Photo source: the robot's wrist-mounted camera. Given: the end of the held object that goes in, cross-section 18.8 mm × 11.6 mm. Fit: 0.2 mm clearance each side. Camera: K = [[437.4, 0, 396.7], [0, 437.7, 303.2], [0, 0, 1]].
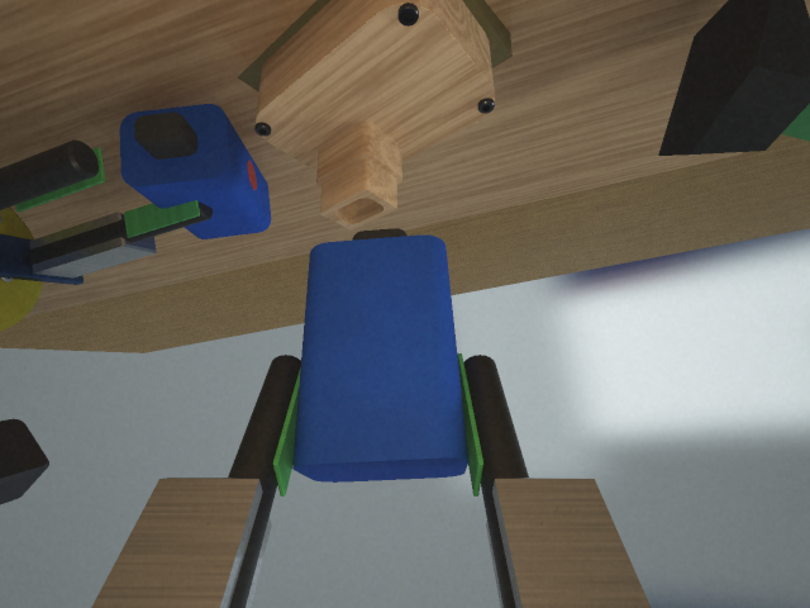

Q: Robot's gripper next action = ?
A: Swing the held object's back end 10° away from the camera, pivoting on its tip. Twist it 35° counterclockwise, as seen from its back end. Shift the held object 8.1 mm left and 9.3 mm away from the camera. Then guide it straight in.
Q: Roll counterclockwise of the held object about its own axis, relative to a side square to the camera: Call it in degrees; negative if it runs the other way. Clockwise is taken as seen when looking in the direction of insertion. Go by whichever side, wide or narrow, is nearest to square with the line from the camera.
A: 6
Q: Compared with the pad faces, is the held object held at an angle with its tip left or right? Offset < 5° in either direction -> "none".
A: none
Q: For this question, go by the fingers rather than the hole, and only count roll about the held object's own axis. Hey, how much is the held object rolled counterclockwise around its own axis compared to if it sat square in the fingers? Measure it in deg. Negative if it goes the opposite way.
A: 5
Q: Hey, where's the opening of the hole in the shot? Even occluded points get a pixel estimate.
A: (358, 211)
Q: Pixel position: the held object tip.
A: (380, 239)
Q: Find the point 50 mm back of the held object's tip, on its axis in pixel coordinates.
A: (382, 378)
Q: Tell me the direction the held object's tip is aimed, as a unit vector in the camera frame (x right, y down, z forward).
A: [-0.03, -0.87, 0.49]
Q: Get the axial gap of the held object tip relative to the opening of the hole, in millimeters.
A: 16.5 mm
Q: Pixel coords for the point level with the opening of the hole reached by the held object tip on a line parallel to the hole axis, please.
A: (380, 198)
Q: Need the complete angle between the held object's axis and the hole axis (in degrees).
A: 10°
